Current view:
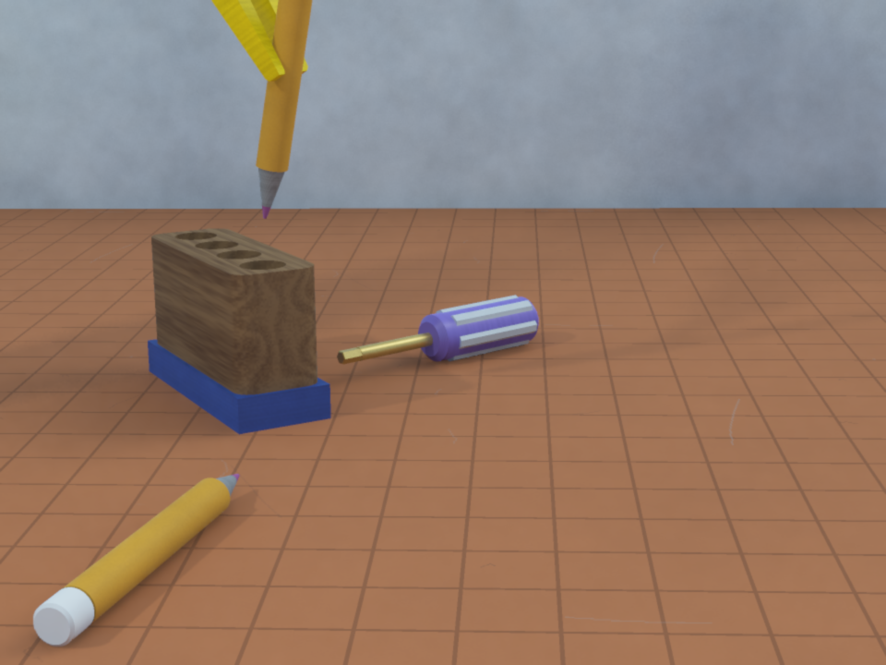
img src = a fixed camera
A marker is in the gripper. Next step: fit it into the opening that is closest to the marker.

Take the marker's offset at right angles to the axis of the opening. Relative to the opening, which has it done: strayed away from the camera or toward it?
away

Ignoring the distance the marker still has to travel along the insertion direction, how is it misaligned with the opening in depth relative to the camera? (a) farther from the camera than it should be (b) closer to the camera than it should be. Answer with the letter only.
a

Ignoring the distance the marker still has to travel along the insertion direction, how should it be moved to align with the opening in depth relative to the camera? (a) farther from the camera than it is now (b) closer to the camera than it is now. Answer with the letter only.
b

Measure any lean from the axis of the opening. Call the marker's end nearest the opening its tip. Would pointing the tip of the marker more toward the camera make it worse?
No

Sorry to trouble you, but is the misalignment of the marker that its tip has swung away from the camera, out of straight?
Yes

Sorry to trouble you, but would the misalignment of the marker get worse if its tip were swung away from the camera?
Yes

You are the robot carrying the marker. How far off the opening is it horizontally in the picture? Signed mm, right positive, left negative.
+1.6 mm

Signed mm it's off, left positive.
-1.6 mm

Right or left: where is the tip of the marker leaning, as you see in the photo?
left

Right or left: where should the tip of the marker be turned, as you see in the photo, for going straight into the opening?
right

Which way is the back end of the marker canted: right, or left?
It's canted right.
